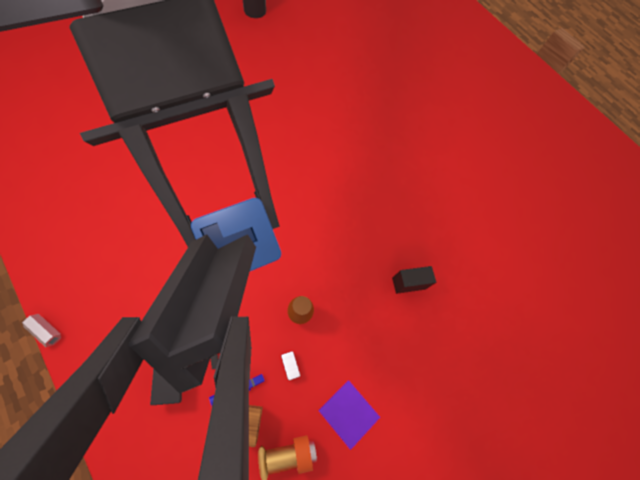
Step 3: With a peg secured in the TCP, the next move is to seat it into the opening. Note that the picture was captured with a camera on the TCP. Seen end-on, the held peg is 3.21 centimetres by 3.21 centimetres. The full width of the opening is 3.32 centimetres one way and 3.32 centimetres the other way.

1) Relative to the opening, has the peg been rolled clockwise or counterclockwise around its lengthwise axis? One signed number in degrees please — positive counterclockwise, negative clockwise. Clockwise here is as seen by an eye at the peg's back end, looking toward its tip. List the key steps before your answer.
Across its tip, its midline runs from x=215, y=231 to x=243, y=268
Matched to the opening, that would run from x=219, y=229 to x=239, y=270
So it's rolled about 10° counterclockwise
Answer: 10
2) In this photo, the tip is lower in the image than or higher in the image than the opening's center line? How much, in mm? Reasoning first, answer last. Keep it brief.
Tip at x=229, y=250, opening at x=232, y=242
Gap along the axis ≈ 28.7 mm
Pushed straight in, it lands at x=229, y=248
Its miss has a component of 5.6 px down in the image
Scale that way ≈ 1.45 px/mm
Offset = 5.6 / 1.45 = 3.9 mm
Answer: 3.9 mm lower
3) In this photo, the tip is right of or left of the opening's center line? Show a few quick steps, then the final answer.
Tip at x=229, y=250, opening at x=232, y=242
Gap along the axis ≈ 28.7 mm
Pushed straight in, it lands at x=229, y=248
Its miss has a component of 3.2 px left
Scale that way ≈ 1.5 px/mm
Offset = 3.2 / 1.5 = 2.1 mm
Answer: Left
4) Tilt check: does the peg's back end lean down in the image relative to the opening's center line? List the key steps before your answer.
Tip at x=229, y=250
50 mm back along its center line: x=209, y=301
If it were straight, that would be at x=230, y=256
The difference has a component of 45.1 px down in the image
At about 2.1 px/mm, that's 45.1 / 2.1 = 21.5 mm
Its back end leans asin(21.5 / 50) = 25° that way, so its tip points up in the image
Answer: Yes
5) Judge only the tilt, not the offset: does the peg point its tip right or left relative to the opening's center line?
Right
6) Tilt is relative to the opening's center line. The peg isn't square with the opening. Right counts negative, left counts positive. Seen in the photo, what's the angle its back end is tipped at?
12°
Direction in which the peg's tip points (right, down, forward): [-0.03, -0.47, 0.88]
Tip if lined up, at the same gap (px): x=233, y=244
